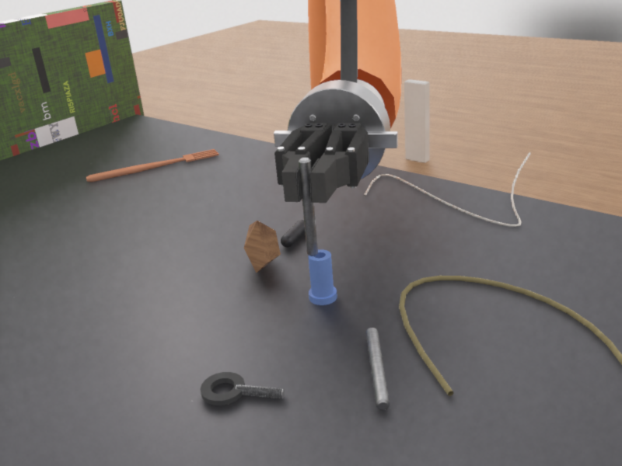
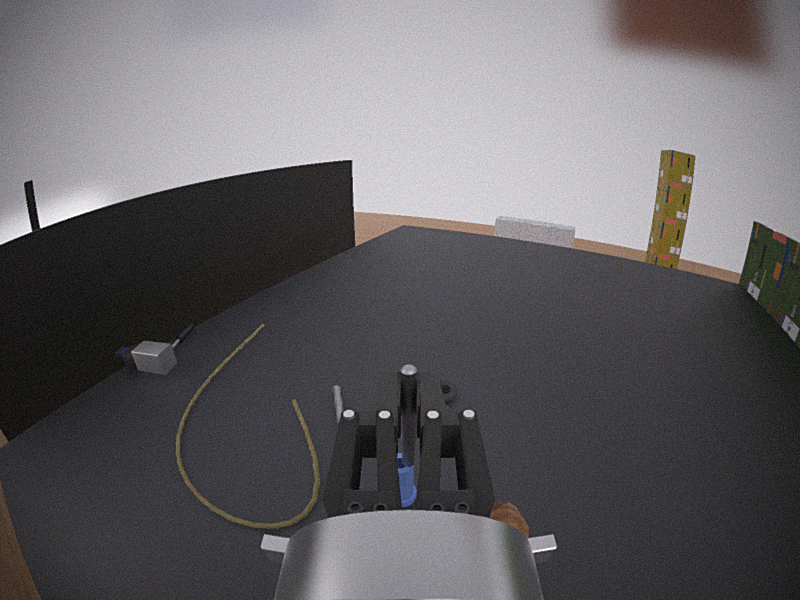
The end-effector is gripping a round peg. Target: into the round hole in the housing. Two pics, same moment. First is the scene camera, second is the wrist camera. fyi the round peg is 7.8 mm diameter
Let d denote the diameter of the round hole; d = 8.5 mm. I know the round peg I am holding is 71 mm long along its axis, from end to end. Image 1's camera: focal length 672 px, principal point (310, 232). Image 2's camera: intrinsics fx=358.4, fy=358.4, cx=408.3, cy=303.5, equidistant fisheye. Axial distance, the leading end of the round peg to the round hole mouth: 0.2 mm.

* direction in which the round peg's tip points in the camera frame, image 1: [0.08, 0.89, 0.45]
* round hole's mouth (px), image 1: (319, 255)
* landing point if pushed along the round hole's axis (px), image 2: (408, 463)
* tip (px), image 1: (312, 254)
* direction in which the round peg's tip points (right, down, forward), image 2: [0.00, 0.91, 0.42]

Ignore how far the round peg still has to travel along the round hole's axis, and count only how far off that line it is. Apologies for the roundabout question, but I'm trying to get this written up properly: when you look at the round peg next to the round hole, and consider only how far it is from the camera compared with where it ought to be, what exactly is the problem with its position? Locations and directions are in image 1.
It's too far from the camera

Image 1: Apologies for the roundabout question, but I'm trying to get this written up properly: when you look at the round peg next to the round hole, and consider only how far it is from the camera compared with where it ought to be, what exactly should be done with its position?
Move it closer to the camera
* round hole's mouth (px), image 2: (400, 463)
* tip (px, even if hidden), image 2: (408, 463)

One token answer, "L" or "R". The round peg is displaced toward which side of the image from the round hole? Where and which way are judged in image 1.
L

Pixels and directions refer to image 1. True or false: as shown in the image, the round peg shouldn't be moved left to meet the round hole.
True
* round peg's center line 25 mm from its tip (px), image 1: (309, 222)
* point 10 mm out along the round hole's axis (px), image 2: (400, 452)
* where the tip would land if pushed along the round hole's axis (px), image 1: (312, 254)
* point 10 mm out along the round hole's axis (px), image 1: (318, 242)
